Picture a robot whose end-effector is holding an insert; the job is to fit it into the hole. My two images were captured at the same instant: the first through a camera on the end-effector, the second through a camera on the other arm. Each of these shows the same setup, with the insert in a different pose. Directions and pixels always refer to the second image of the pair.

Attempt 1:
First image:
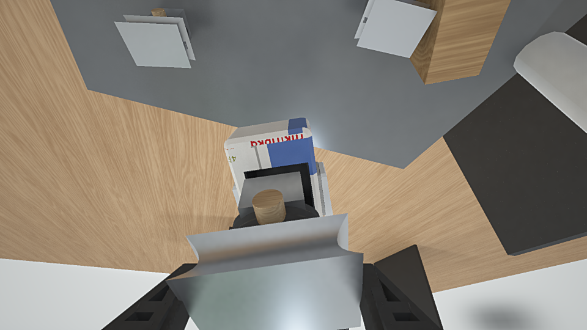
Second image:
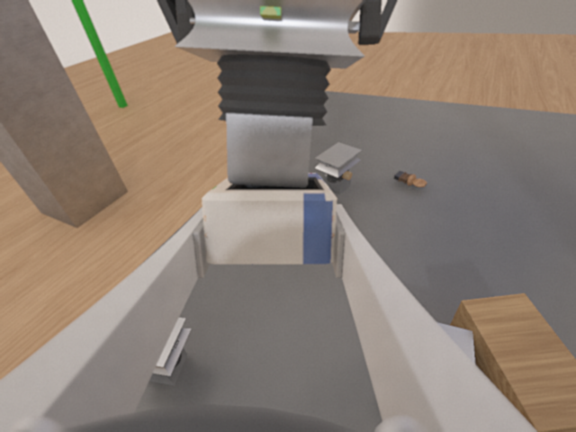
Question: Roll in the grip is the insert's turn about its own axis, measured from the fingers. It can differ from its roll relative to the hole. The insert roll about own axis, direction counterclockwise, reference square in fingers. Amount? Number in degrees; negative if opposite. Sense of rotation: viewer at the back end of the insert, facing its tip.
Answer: +7
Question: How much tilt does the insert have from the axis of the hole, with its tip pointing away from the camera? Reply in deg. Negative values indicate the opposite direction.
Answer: +6
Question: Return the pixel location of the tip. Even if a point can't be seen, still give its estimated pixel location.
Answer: x=270, y=176
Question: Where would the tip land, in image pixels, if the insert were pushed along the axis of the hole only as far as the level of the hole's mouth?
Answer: x=270, y=182

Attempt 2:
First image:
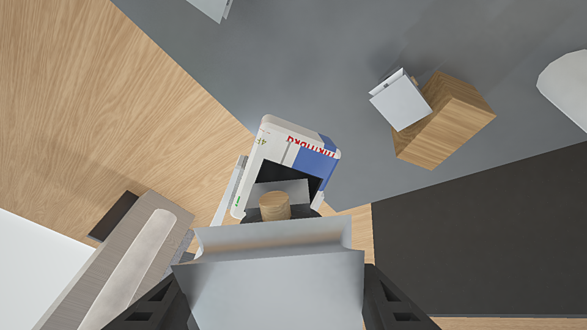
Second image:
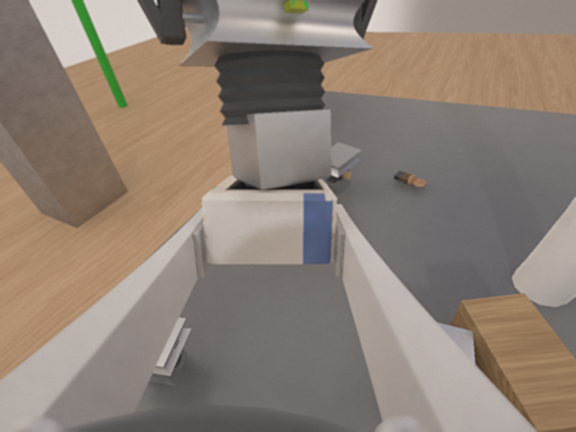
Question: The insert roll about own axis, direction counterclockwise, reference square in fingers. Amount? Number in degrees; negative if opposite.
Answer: +6
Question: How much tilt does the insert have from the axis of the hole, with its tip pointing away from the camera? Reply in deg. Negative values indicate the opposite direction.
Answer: +3
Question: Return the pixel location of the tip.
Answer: x=279, y=178
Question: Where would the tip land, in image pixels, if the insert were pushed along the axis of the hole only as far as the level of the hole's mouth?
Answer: x=279, y=183

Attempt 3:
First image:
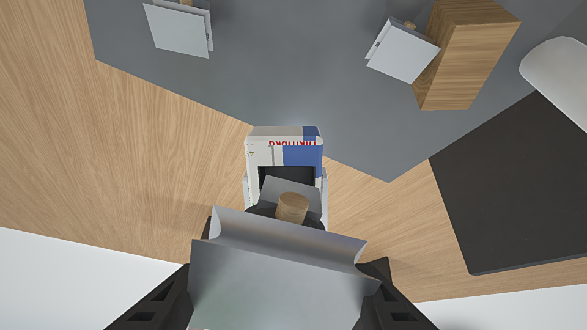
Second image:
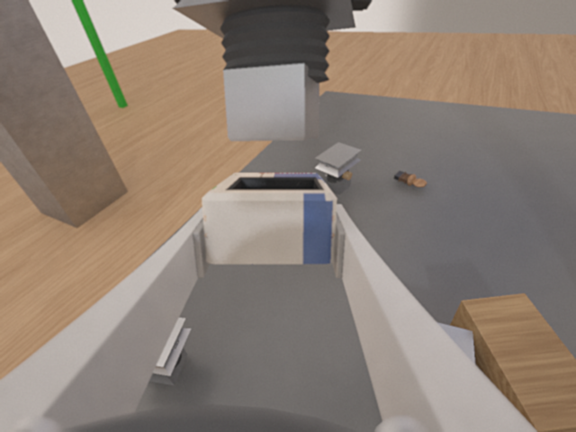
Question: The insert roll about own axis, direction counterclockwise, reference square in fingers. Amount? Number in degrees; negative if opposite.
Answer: -15
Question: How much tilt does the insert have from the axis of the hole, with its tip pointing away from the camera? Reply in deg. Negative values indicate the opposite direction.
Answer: 0
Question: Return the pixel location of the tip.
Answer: x=277, y=139
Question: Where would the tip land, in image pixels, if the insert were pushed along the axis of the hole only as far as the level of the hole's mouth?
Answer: x=277, y=181

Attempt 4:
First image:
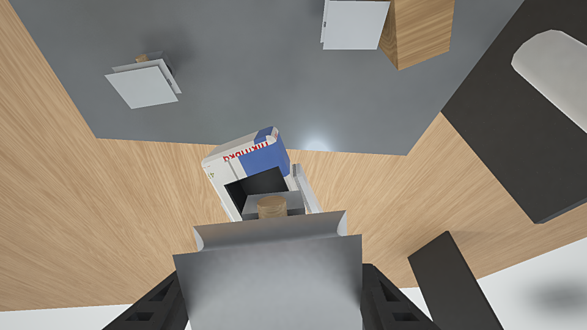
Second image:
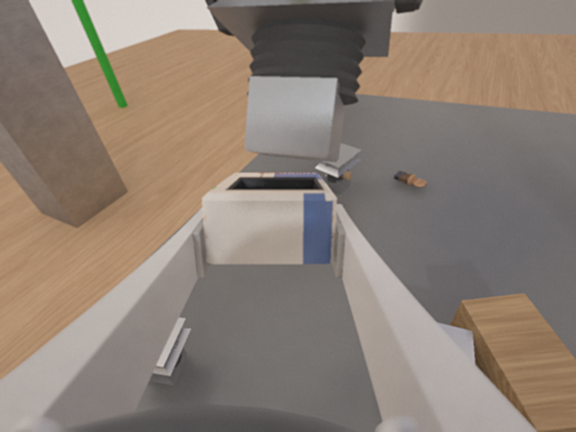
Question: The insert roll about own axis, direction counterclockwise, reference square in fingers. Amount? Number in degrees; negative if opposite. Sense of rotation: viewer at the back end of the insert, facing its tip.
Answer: +4
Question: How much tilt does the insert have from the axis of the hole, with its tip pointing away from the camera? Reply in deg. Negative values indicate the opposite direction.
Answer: -6
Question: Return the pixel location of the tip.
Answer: x=295, y=157
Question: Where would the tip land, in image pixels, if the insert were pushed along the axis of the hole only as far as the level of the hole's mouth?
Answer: x=295, y=185

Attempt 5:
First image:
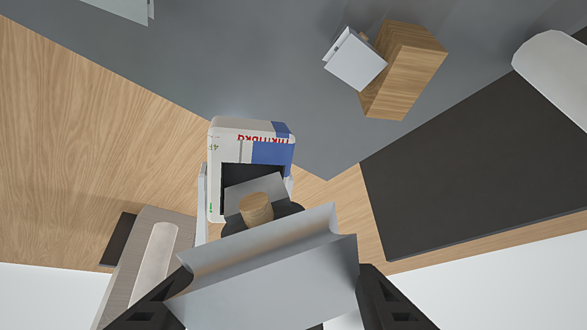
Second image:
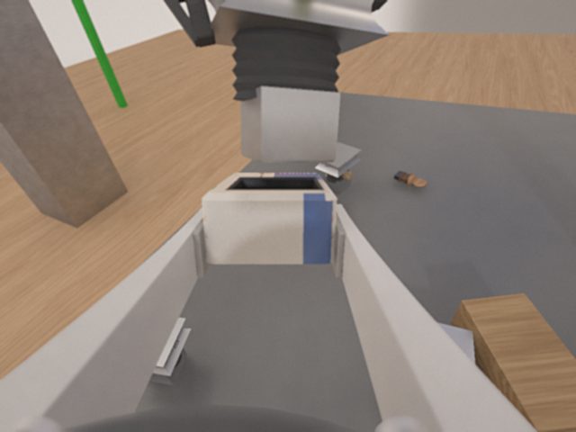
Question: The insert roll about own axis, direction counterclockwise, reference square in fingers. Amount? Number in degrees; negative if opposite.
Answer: +12
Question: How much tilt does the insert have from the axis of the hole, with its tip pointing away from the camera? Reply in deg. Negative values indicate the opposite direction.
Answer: +1
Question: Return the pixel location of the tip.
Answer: x=285, y=159
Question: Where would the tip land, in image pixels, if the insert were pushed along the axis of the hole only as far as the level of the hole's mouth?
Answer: x=285, y=182

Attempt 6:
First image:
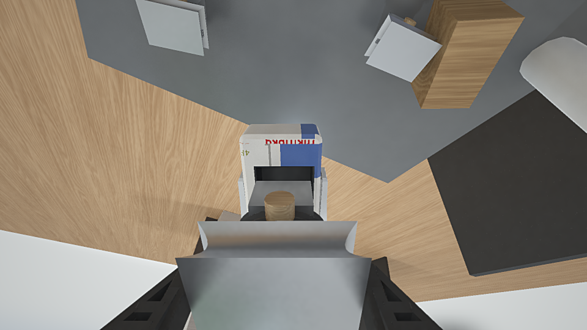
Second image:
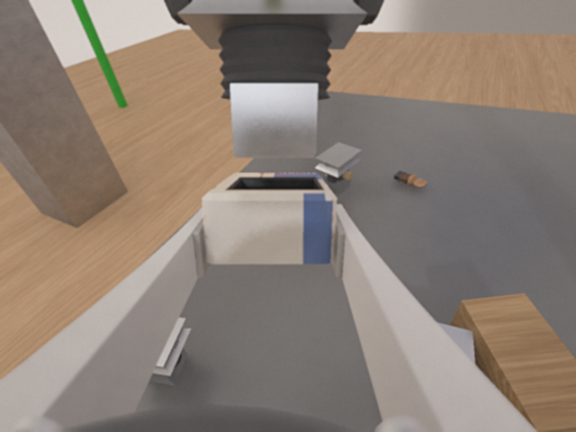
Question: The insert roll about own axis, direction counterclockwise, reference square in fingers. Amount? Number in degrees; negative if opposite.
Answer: 0
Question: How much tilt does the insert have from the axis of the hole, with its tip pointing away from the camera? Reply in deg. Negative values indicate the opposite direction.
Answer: 0
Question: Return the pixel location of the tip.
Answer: x=276, y=155
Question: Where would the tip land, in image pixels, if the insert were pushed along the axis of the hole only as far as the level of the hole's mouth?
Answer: x=276, y=182
